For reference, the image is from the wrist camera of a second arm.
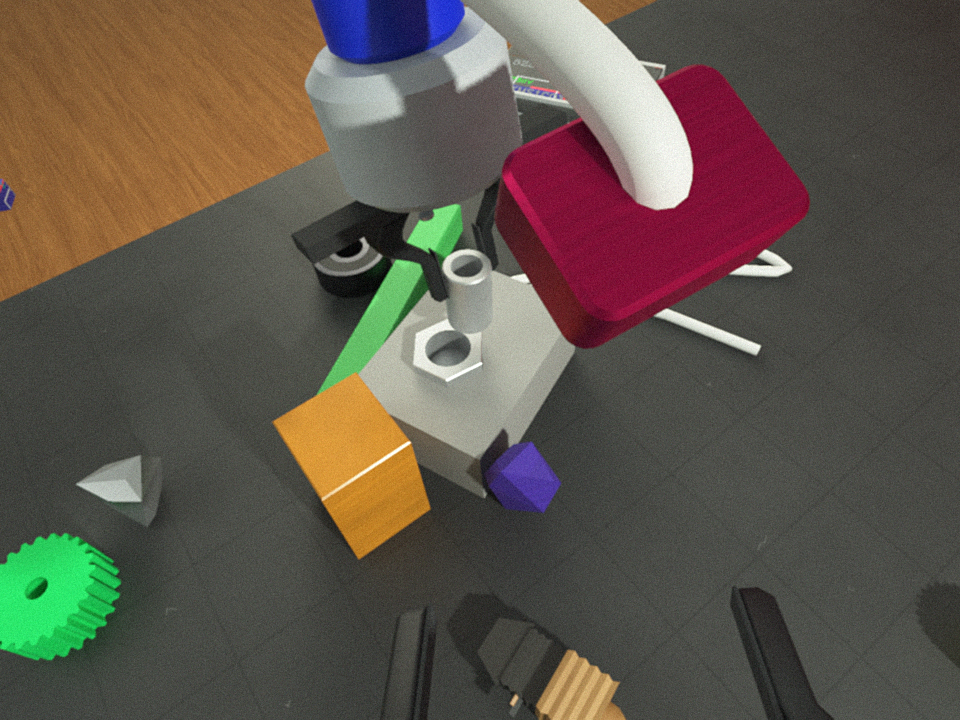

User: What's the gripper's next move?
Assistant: Shift the grasped part 11 mm left and 7 mm closer to the camera. Then push it straight in.
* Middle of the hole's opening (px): (447, 347)
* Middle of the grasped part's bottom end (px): (470, 316)
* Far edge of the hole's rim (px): (445, 330)
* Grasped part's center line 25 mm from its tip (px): (467, 274)
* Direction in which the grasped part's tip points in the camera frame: [0.03, 0.60, 0.80]
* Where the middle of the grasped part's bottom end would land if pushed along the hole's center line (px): (471, 332)
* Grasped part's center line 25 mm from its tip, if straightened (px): (465, 275)
